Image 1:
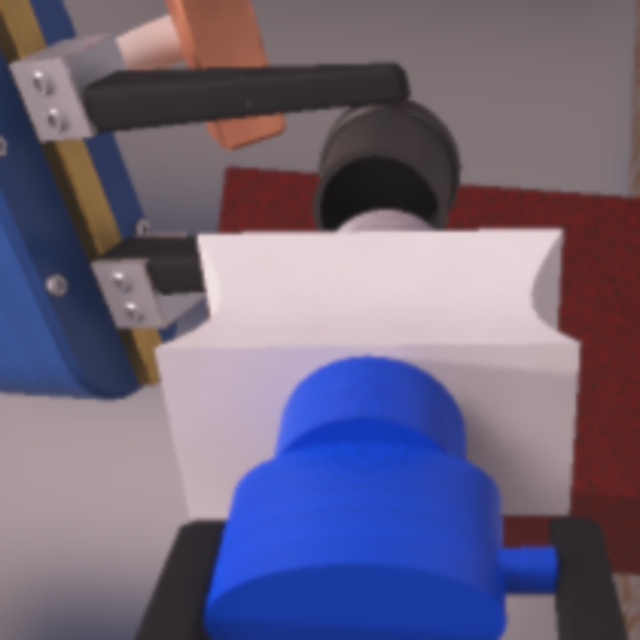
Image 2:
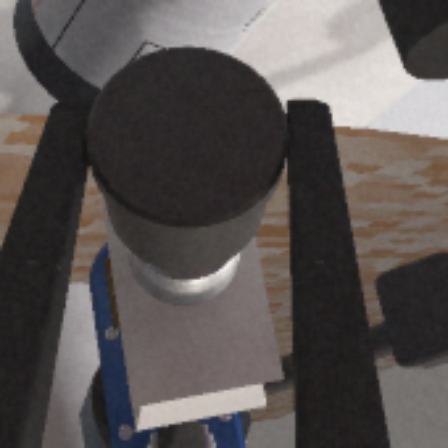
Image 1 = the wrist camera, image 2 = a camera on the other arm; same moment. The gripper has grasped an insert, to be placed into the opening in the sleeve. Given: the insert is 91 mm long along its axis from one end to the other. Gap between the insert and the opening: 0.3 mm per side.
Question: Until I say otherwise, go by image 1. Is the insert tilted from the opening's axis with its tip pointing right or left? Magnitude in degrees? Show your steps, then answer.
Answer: Tip at (388, 268)
50 mm back along its center line: (373, 428)
If it were straight, that would be at (355, 428)
The difference has a component of 18.3 px right
At about 6.89 px/mm, that's 18.3 / 6.89 = 2.7 mm
Its back end leans asin(2.7 / 50) = 3° that way, so its tip points left
Answer: left, 3°

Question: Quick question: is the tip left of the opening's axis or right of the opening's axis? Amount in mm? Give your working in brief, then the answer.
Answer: Tip at (388, 268), opening at (379, 214)
Gap along the axis ≈ 24.0 mm
Pushed straight in, it lands at (401, 210)
Its miss has a component of 19.8 px right
Scale that way ≈ 5.18 px/mm
Offset = 19.8 / 5.18 = 3.8 mm
Answer: right, 3.8 mm

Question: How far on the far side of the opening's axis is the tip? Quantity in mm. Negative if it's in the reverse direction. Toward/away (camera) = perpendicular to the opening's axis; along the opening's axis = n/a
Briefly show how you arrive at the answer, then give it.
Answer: Image 1: tip at (388, 268), opening at (379, 214)
Image 2: tip at (185, 224), opening at (186, 195)
Let g be the gap along the axis, d the offset away from image 1's camera, and s the offset to the right in image 1
s ≈ 3.8 mm
In image 1 it looks 8.4 mm out along the axis: 0.43 g + 0.9 d - 0.02 s = 8.4
In image 2 it looks 0.1 mm across the axis (right is positive): -0.9 d - 0.44 s = 0.1
Solving: g = 23.8 mm, d = -2.0 mm
Answer: -2.0

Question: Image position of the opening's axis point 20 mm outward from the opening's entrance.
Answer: (368, 262)

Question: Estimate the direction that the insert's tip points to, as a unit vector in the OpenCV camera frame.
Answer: [0.00, -0.65, 0.76]

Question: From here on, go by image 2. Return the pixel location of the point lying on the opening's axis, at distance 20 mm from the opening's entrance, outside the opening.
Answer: (184, 238)

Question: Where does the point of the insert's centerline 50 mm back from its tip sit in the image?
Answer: (180, 292)

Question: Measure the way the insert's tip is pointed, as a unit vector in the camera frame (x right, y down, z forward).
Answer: [0.09, -0.40, -0.91]

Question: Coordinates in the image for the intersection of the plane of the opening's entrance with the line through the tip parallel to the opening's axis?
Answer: (187, 172)
